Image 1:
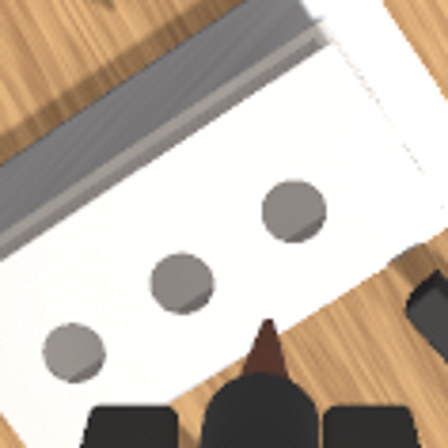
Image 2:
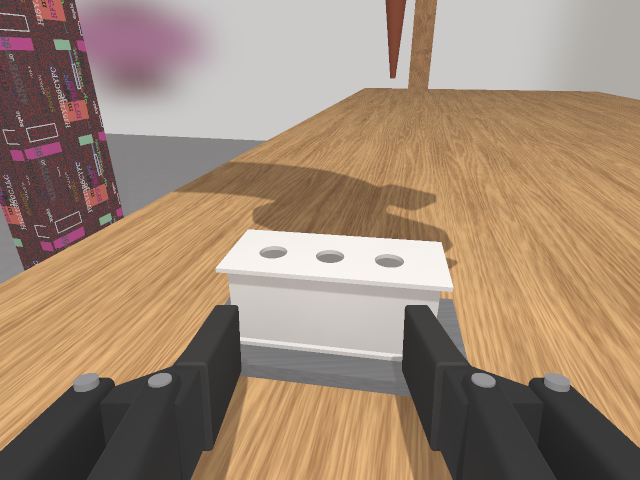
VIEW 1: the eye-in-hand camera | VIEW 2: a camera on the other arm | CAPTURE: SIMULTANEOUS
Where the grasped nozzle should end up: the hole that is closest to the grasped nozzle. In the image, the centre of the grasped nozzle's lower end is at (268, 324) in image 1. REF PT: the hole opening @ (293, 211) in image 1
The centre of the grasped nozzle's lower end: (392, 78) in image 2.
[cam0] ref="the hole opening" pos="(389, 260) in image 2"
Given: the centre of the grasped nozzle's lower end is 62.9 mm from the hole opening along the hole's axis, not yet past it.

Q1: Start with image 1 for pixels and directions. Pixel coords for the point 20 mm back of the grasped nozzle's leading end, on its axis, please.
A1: (264, 383)

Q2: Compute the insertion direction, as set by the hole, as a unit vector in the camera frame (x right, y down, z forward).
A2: [0.00, -0.21, 0.98]

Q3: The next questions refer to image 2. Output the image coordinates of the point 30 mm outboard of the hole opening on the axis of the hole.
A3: (395, 182)

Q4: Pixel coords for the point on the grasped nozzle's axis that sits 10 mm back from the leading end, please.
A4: (394, 43)

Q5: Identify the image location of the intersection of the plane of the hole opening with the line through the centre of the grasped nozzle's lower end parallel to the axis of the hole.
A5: (380, 255)

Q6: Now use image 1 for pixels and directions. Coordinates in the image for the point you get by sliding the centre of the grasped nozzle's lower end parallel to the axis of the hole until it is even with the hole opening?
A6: (263, 203)

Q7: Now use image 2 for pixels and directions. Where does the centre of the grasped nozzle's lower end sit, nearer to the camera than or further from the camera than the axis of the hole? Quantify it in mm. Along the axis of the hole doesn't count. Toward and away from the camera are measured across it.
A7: 3.8 mm further

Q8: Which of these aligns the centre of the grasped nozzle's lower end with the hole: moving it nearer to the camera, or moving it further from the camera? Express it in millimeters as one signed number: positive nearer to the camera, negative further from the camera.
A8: +3.8

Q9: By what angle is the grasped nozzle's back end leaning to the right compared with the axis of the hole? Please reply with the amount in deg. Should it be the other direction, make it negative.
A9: -2
